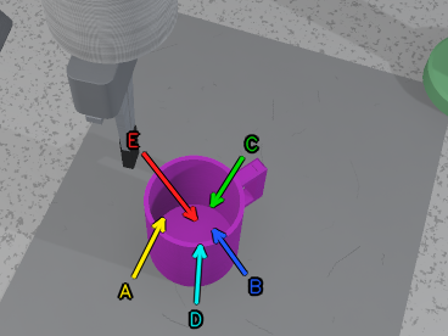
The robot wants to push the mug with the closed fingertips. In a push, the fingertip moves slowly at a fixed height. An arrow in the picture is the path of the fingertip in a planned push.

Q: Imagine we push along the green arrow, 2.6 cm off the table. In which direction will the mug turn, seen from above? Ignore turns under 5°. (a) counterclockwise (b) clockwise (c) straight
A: c
